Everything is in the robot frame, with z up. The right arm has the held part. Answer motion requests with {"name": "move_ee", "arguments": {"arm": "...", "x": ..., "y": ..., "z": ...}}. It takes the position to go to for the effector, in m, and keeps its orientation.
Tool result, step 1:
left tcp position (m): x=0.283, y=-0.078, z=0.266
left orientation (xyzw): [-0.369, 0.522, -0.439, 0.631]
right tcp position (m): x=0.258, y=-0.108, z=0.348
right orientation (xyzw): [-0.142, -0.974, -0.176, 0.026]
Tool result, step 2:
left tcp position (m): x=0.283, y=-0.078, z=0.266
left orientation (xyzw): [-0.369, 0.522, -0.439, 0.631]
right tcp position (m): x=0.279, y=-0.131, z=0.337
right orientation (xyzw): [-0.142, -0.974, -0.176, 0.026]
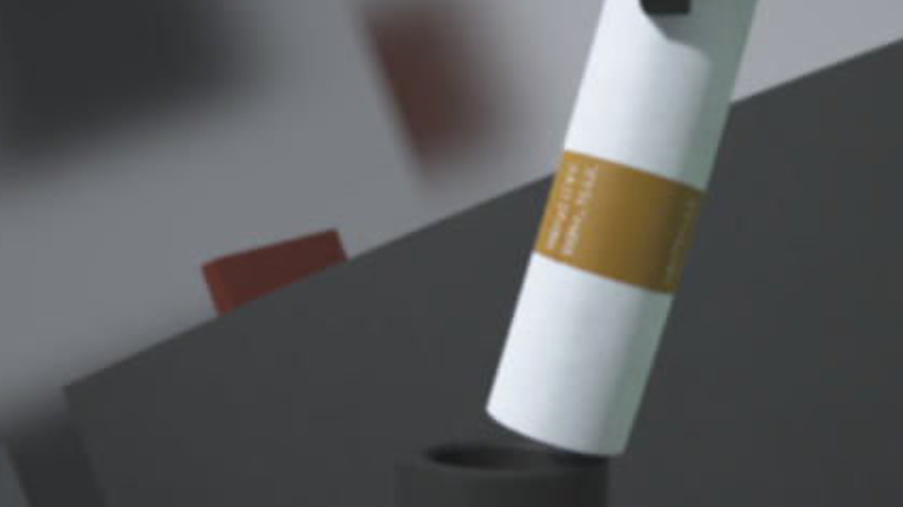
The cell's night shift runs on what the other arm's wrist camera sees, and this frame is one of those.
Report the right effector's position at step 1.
x=0.258, y=-0.108, z=0.348
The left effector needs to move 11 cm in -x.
{"name": "move_ee", "arguments": {"arm": "left", "x": 0.173, "y": -0.078, "z": 0.266}}
